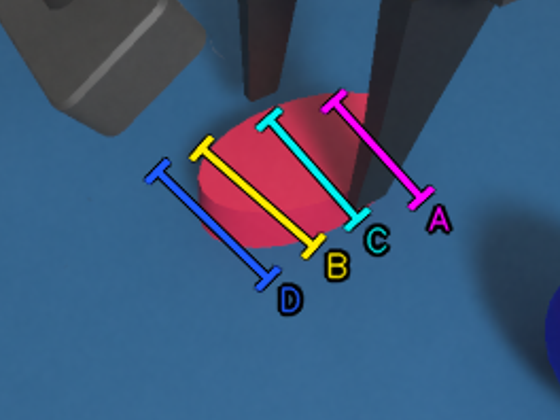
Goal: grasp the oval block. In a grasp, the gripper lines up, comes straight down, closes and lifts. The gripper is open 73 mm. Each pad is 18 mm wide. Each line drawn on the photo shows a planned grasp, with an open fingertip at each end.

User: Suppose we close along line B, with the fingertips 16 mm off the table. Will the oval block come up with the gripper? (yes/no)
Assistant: yes
